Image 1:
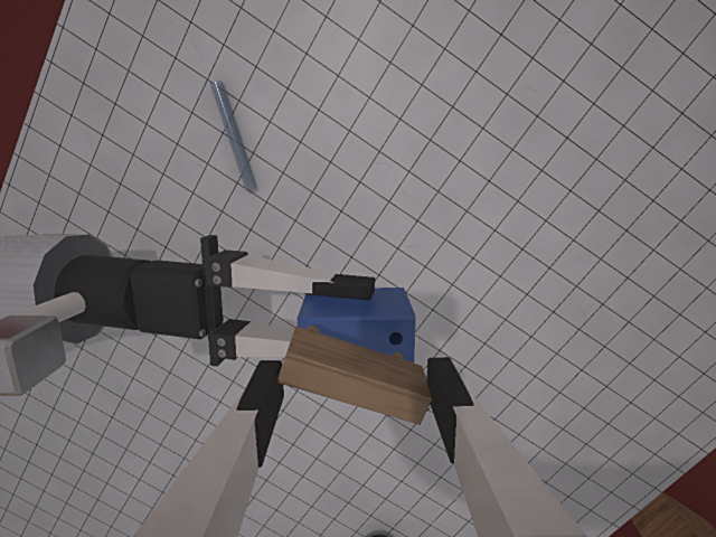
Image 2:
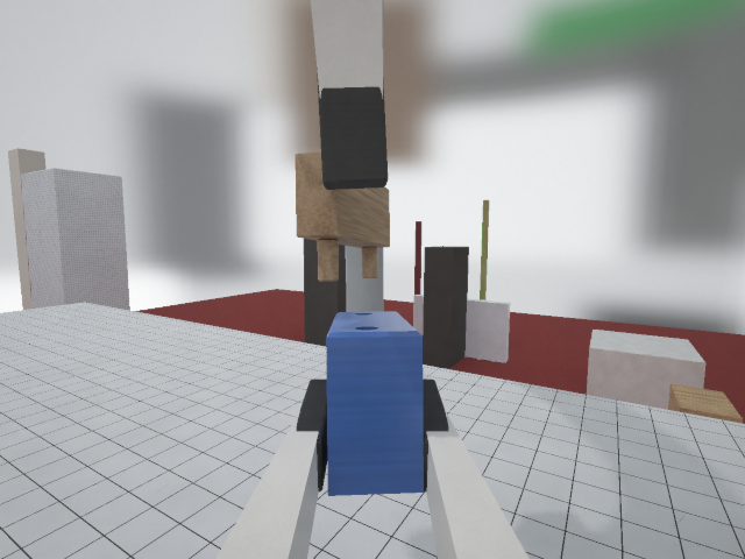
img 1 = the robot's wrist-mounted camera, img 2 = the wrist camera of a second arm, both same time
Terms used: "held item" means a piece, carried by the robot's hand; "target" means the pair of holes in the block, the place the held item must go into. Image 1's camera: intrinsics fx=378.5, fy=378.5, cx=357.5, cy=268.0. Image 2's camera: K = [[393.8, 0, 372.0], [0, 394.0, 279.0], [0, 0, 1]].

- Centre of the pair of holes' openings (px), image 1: (355, 339)
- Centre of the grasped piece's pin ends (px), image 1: (354, 344)
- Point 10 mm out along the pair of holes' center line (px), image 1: (355, 348)
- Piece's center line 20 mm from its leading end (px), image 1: (355, 365)
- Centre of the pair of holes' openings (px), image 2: (364, 320)
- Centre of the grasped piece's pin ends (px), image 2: (352, 279)
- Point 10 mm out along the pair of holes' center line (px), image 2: (364, 293)
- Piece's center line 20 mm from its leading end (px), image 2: (351, 225)
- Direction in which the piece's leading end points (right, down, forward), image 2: [0.01, 1.00, 0.02]
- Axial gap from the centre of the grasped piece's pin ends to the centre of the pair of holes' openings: 15.1 mm
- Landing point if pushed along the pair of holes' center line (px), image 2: (352, 320)
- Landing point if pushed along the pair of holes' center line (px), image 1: (354, 331)

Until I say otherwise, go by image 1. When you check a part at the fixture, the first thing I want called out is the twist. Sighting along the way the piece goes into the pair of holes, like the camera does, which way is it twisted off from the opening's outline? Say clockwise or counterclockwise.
clockwise

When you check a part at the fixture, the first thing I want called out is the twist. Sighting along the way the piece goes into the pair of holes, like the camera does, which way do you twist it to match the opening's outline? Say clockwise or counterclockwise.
counterclockwise

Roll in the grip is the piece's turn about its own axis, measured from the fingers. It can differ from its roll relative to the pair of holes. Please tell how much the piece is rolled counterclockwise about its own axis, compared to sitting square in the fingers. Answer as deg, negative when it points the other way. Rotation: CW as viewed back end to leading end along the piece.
-20

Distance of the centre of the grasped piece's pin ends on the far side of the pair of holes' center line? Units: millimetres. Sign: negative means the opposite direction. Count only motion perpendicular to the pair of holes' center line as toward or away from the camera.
-4.6

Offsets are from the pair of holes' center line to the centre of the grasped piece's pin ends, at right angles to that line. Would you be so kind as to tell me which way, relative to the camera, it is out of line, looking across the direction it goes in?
Toward the camera

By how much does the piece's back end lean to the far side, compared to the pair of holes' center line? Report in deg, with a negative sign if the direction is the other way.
0
